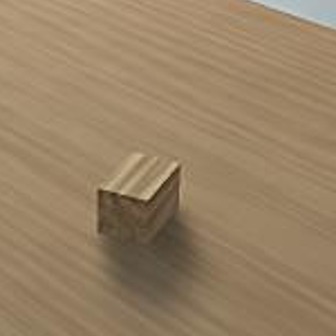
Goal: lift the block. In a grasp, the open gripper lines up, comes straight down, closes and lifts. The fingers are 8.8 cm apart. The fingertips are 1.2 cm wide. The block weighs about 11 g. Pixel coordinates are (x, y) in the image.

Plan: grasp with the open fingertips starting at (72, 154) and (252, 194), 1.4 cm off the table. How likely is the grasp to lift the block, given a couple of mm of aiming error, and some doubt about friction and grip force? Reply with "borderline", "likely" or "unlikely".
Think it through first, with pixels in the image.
Way in: clear.
The fingers overlap it by 0.9 cm from their tips.
Width at the pads: 2.2 cm
Once gripped, the pads press on it head-on.
Weight: about 11 g
Center of mass: (139, 197), 1.7 cm horizontally from the middle of where it's gripped
The pads can hold that.
Answer: likely
